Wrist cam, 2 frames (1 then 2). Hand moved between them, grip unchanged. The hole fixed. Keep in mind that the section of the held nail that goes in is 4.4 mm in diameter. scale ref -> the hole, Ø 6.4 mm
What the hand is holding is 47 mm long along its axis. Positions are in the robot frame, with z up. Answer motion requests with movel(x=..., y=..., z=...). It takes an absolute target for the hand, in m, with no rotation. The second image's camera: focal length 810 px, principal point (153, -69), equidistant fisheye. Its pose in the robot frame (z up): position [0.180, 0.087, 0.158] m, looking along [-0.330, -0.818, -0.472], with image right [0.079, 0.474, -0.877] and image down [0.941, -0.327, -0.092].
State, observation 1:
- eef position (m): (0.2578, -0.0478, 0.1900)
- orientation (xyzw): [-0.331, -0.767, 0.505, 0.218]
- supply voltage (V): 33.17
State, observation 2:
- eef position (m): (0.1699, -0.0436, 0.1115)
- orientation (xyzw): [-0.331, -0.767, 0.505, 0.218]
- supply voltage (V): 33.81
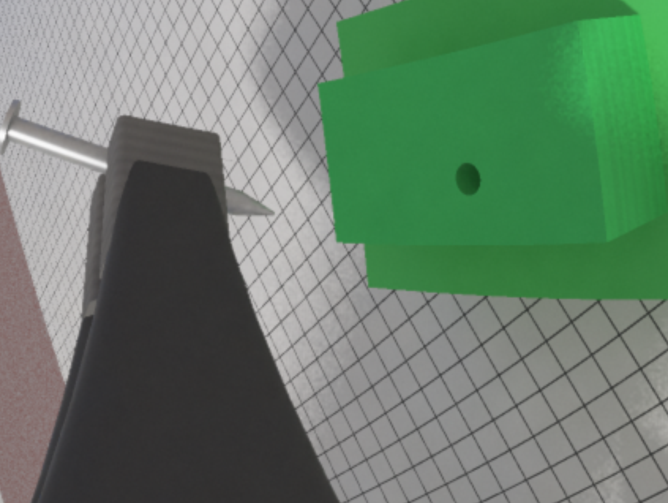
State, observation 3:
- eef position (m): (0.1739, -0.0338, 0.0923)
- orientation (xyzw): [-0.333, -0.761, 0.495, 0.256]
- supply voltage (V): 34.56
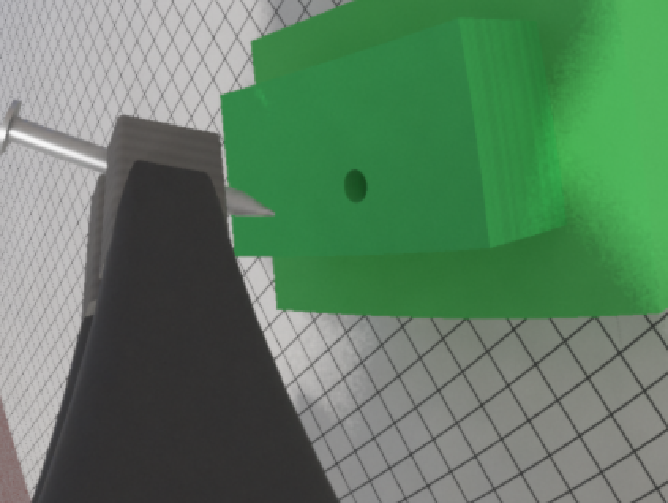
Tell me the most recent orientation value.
[-0.333, -0.761, 0.495, 0.256]
